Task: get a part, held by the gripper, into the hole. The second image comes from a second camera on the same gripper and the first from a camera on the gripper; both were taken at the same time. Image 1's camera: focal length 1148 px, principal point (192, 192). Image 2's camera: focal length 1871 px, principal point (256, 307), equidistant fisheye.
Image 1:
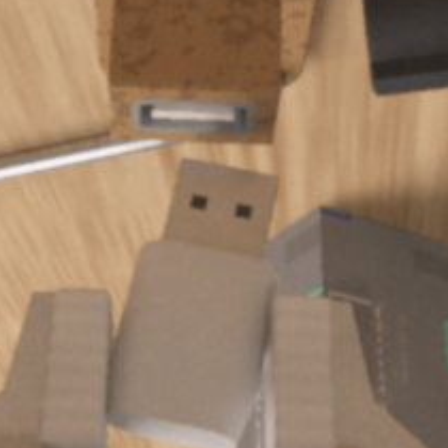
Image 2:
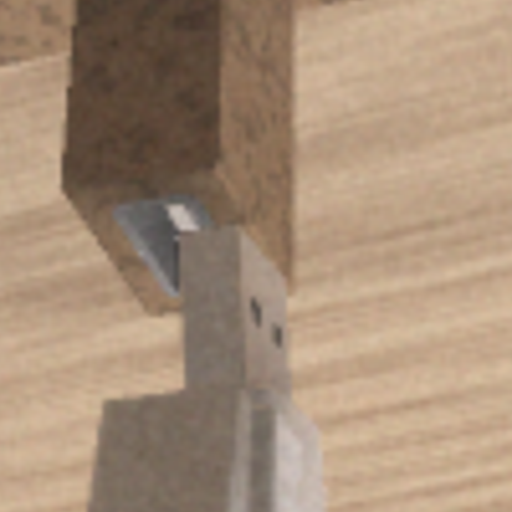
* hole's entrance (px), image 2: (182, 248)
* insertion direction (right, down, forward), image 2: [0.01, -0.87, 0.50]
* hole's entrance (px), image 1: (193, 117)
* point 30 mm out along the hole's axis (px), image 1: (185, 358)
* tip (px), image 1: (230, 174)
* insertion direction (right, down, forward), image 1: [0.03, -0.88, 0.48]

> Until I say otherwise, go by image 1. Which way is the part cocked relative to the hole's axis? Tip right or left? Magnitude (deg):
right, 11°

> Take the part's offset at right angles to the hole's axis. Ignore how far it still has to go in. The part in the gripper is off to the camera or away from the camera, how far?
Away from the camera, 5.8 mm.

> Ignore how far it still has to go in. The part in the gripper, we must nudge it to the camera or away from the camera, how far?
To the camera, 5.8 mm.

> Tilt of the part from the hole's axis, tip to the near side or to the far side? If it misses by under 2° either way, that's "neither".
neither
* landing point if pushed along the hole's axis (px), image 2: (233, 204)
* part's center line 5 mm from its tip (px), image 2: (236, 319)

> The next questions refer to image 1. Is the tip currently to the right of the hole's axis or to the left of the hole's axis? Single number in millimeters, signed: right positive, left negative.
4.5
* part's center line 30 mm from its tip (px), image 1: (175, 410)
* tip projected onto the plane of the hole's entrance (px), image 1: (230, 143)
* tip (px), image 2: (232, 254)
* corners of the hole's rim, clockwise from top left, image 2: (122, 210), (187, 199), (238, 284), (177, 293)

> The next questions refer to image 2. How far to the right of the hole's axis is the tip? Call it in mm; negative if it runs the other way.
3.8

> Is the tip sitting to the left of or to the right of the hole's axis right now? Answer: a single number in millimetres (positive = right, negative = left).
3.8
